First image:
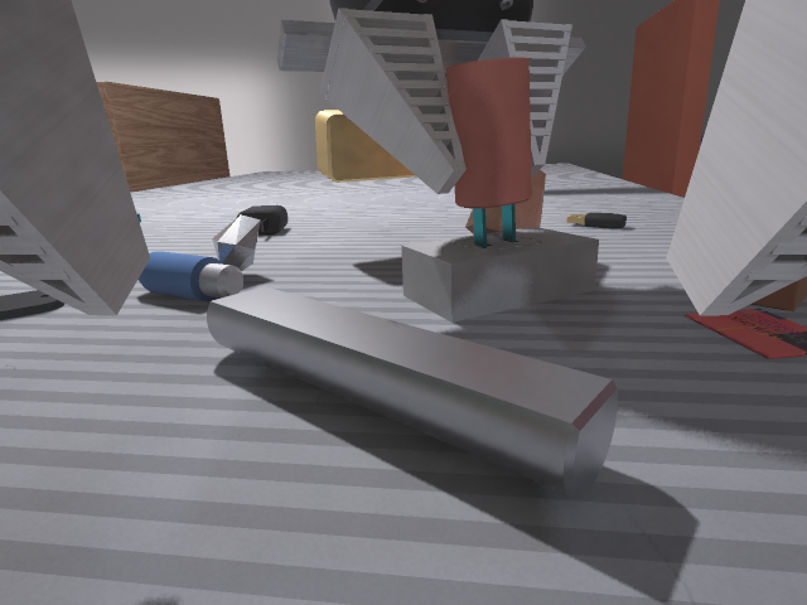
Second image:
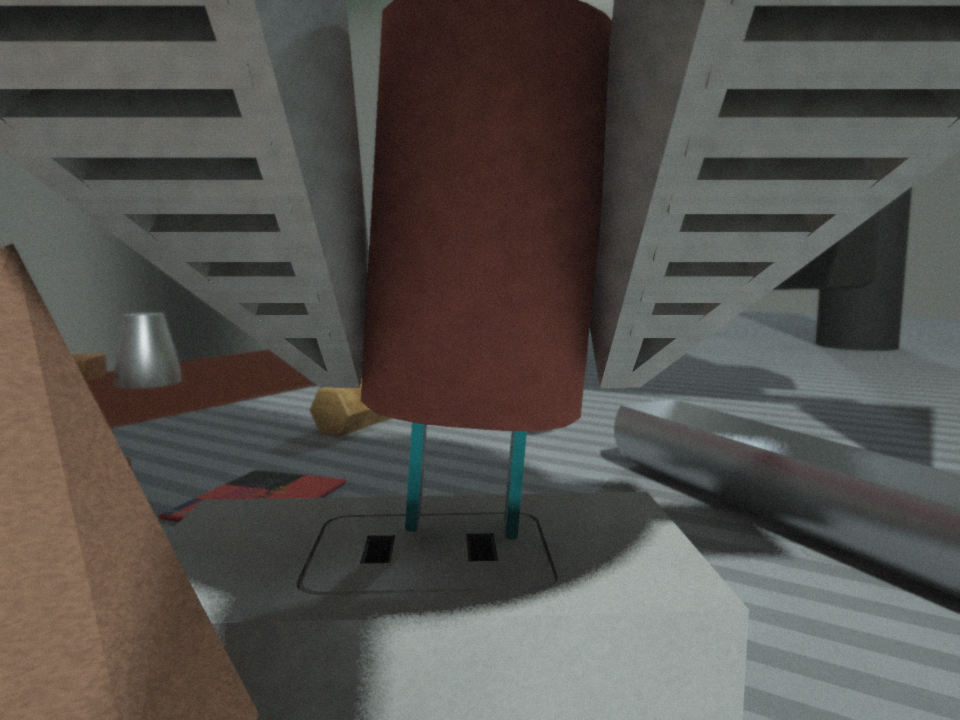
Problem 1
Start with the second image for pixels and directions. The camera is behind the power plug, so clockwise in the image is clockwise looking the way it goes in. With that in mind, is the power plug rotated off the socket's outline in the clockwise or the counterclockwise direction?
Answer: It's rotated off in the clockwise direction.

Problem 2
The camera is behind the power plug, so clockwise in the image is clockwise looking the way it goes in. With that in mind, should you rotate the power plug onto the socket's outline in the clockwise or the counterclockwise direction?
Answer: Rotate it in the counterclockwise direction.

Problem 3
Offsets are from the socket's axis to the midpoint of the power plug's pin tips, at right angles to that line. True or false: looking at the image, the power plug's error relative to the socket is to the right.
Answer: True

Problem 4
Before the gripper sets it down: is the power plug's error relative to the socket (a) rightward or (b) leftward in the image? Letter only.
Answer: a

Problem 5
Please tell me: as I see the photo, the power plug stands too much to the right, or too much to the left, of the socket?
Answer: Too much to the right

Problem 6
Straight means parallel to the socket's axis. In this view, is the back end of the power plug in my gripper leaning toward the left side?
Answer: No

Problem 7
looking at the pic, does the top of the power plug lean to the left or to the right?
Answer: right

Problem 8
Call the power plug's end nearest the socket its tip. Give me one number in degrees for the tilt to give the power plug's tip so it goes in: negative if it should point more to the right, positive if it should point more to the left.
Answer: -5°

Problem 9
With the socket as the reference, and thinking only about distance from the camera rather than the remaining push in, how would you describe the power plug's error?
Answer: Further from the camera than the target

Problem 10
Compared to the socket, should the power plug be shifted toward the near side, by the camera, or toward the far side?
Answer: Toward the near side, 4.6 mm.
